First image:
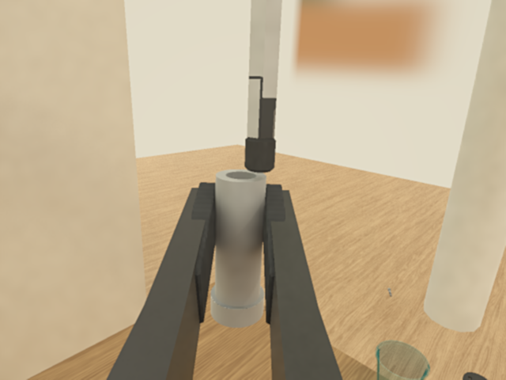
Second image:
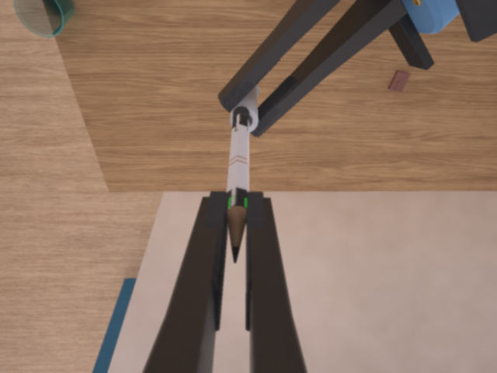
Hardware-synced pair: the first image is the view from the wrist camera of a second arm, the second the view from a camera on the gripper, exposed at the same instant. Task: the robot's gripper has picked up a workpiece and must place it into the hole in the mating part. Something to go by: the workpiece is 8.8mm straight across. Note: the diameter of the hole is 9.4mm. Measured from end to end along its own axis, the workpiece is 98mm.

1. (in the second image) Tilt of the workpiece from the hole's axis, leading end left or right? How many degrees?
0 degrees

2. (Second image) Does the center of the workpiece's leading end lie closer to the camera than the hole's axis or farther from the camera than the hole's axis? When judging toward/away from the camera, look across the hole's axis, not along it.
closer

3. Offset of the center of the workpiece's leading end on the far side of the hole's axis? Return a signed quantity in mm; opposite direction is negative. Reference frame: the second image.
-5.9

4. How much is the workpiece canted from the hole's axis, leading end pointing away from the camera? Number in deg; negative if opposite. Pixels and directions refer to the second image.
0
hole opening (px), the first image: (241, 175)
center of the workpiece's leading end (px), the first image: (259, 170)
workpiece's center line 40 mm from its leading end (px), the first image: (266, 17)
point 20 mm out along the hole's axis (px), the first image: (243, 107)
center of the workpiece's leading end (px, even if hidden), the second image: (241, 112)
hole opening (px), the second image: (244, 120)
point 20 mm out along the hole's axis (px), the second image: (243, 139)
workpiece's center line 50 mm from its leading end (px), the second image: (239, 168)
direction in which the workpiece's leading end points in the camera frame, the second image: [-0.01, -0.64, 0.77]
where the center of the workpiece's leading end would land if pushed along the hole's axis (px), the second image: (241, 110)
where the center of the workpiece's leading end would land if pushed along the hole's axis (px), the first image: (258, 178)

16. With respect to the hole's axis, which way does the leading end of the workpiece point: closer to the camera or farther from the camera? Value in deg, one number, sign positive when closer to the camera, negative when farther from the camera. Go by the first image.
0

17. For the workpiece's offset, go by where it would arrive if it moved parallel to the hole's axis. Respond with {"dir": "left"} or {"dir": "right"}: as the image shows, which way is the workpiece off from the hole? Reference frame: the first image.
{"dir": "right"}
